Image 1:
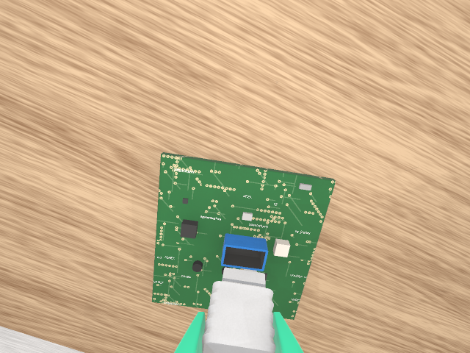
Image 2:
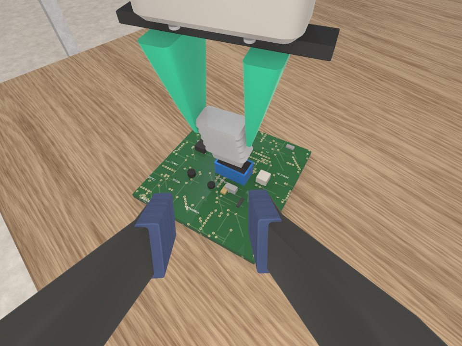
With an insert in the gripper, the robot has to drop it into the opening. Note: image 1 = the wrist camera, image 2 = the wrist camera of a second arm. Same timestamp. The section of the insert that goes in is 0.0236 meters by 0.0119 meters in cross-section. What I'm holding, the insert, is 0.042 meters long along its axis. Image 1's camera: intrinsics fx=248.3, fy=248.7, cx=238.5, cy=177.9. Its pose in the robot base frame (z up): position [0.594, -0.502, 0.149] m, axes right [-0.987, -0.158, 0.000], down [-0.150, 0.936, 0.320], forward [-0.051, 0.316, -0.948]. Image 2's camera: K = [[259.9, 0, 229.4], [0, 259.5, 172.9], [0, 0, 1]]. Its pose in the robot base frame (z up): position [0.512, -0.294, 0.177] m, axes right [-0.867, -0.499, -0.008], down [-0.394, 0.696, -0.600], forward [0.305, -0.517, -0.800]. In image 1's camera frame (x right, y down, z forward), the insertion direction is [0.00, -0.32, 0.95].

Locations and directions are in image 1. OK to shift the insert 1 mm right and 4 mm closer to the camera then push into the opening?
Not yet. Tilt the insert's tail end 4.9° right and 10.1° closer to the camera, pivoting on its tip. Then make that move, and guide it straight in.

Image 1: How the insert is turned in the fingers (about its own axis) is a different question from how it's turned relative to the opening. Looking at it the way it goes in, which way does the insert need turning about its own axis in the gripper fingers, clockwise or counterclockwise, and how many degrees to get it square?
7.3° counterclockwise

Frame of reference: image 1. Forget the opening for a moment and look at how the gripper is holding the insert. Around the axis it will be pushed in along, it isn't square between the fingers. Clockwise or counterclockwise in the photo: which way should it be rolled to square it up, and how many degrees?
counterclockwise, 7.3 degrees

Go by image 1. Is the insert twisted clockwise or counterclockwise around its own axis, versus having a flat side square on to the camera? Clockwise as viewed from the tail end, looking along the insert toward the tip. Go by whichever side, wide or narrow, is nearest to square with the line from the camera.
Clockwise

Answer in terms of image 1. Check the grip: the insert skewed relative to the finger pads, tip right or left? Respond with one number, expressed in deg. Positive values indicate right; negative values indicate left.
4.6
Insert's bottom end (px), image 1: (243, 276)
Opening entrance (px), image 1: (244, 258)
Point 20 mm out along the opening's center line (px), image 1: (245, 281)
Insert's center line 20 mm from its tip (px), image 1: (240, 309)
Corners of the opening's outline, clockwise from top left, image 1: (226, 246), (265, 252), (261, 269), (223, 264)
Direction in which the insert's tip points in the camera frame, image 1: [0.08, -0.48, 0.87]
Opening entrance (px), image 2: (234, 162)
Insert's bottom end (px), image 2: (231, 156)
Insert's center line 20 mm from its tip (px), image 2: (226, 140)
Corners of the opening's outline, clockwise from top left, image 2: (224, 151), (251, 162), (244, 174), (216, 161)
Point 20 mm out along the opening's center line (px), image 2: (234, 144)
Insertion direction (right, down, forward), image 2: [0.01, 0.60, 0.80]
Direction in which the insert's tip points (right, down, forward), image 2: [0.15, 0.48, 0.87]
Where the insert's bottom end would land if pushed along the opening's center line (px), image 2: (231, 166)
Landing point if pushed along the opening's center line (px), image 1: (243, 264)

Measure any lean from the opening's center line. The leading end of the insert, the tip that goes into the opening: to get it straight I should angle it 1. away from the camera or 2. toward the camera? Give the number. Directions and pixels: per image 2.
2
